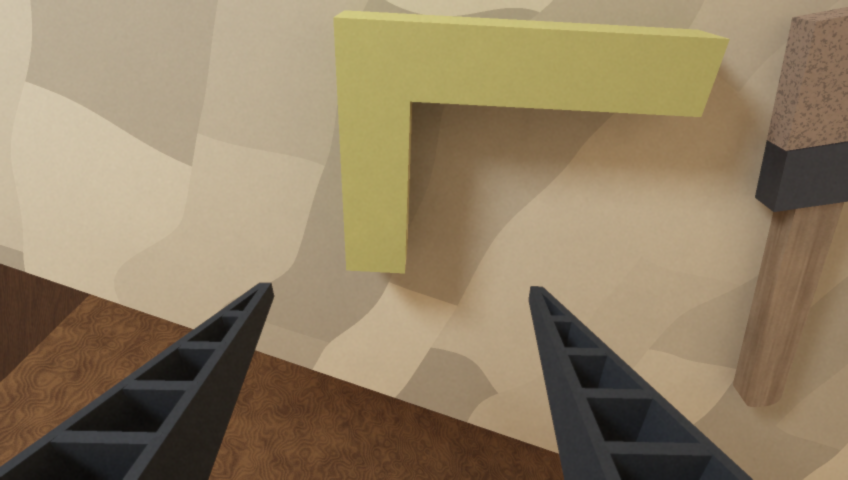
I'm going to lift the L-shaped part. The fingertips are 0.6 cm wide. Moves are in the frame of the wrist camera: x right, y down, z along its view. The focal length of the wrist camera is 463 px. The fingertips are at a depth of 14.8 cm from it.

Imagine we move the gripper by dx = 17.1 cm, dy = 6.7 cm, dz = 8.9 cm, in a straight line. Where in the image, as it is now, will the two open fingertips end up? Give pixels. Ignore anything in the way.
[662, 401] and [824, 404]

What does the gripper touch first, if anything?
Nothing
